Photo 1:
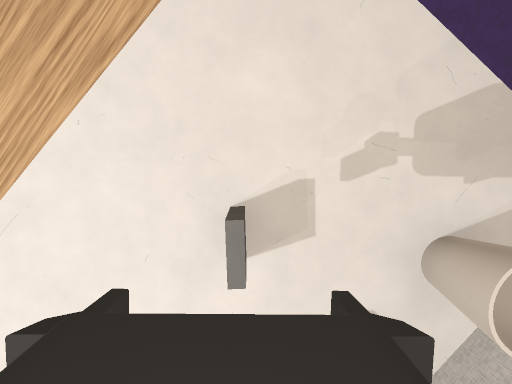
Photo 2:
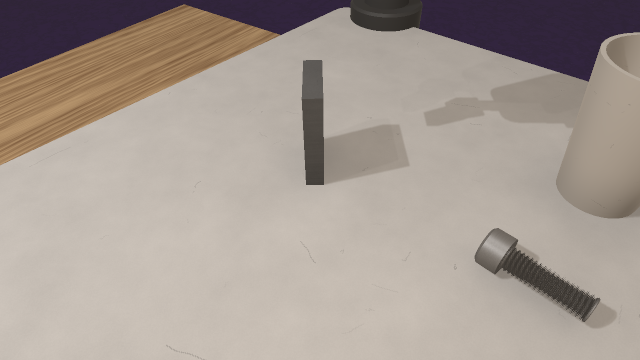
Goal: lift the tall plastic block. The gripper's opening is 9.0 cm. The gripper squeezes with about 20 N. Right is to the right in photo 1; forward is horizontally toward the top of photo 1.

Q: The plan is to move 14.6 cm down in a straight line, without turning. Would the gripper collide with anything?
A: Yes.
